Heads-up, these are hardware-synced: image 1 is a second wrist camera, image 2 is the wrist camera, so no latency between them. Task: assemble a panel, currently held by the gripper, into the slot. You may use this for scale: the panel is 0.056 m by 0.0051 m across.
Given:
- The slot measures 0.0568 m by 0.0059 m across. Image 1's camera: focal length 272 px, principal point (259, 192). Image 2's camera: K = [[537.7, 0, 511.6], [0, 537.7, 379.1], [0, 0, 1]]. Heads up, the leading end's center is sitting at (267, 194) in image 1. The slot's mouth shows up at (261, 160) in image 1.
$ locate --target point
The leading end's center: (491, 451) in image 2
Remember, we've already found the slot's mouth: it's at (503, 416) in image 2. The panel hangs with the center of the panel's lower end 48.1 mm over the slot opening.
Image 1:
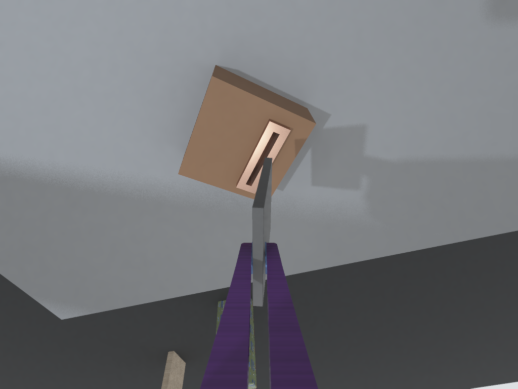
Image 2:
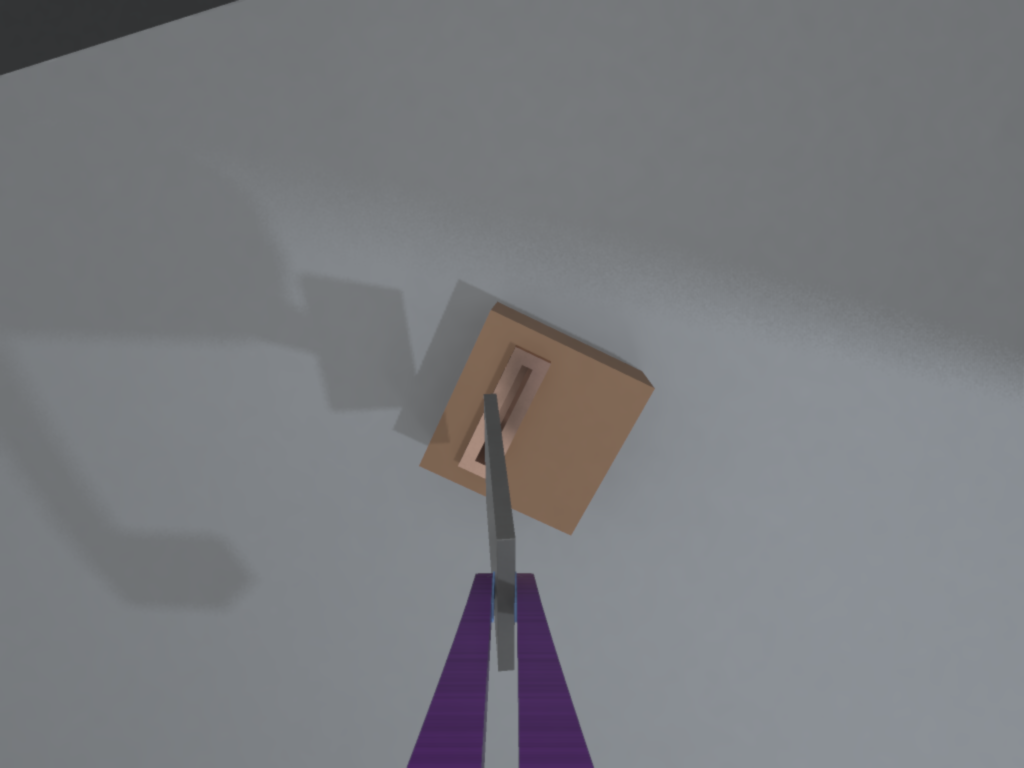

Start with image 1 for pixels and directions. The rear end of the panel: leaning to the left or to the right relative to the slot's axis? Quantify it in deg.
left, 7°

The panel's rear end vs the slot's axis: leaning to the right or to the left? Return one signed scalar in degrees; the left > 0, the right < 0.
+7

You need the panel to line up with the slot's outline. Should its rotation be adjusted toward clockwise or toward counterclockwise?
It should be adjusted toward clockwise.

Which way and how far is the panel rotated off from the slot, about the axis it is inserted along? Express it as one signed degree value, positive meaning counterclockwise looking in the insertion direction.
+25°

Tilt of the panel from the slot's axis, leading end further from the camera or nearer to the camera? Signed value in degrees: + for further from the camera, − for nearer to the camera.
+15
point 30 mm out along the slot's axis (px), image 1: (264, 180)
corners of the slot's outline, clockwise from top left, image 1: (273, 131), (279, 134), (251, 186), (245, 184)
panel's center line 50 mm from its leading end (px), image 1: (262, 229)
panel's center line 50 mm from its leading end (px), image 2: (499, 539)
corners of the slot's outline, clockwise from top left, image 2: (522, 364), (532, 369), (485, 465), (474, 460)
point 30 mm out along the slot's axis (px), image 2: (498, 437)
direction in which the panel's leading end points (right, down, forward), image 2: [-0.09, -0.47, 0.88]
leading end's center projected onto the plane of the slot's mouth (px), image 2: (500, 415)
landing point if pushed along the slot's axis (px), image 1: (263, 161)

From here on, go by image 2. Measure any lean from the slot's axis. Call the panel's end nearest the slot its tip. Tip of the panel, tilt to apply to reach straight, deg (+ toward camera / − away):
-11°

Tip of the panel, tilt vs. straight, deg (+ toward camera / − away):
11°
